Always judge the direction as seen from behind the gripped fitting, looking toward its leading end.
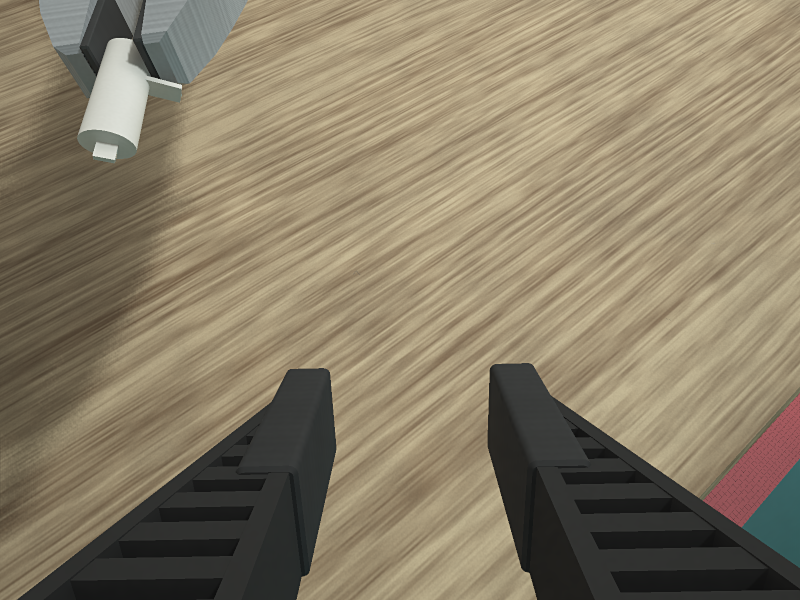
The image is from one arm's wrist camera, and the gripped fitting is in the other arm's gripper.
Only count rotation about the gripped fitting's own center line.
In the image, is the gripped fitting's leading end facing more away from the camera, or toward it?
toward

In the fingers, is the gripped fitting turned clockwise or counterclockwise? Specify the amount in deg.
counterclockwise, 26.7°

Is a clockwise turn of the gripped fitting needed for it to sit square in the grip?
yes
